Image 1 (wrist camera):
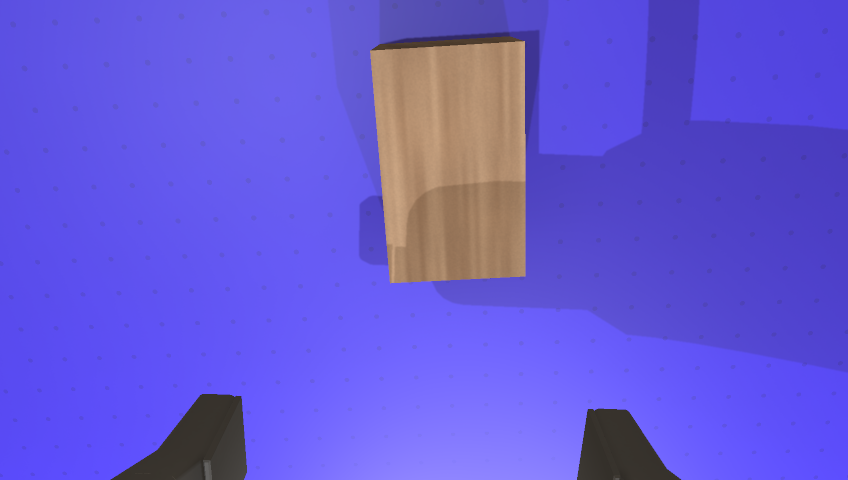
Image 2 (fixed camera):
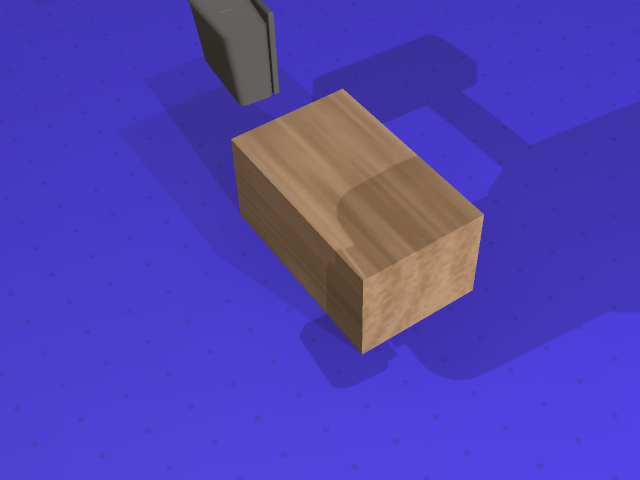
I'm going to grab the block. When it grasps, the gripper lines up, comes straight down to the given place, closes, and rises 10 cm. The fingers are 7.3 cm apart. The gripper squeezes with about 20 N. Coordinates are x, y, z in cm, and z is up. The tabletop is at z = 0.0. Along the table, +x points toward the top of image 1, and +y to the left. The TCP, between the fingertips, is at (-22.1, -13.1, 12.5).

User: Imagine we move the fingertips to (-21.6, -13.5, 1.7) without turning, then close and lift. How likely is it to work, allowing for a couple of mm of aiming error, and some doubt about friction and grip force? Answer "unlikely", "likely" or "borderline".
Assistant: likely
